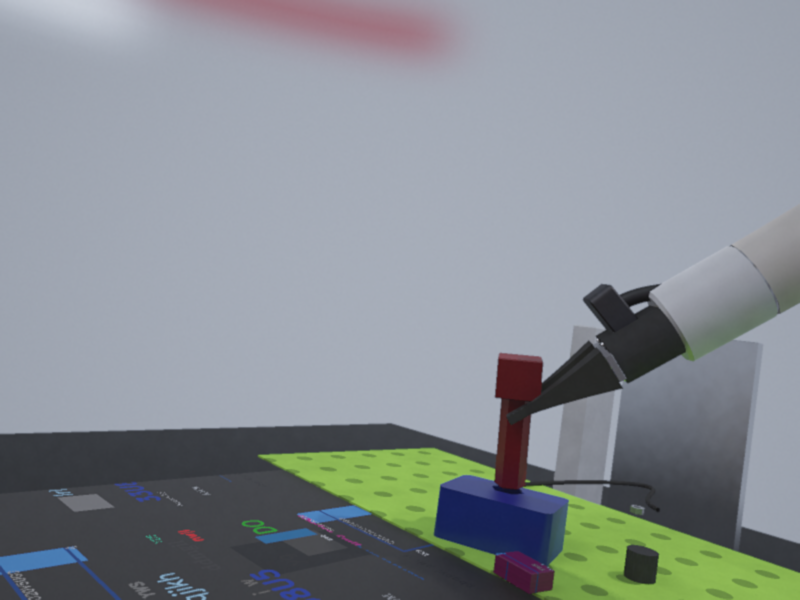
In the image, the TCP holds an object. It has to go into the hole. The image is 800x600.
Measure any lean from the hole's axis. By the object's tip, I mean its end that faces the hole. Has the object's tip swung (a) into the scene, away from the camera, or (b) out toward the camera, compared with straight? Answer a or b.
a
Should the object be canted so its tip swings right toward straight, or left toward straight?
Left
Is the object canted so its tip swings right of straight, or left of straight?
Right
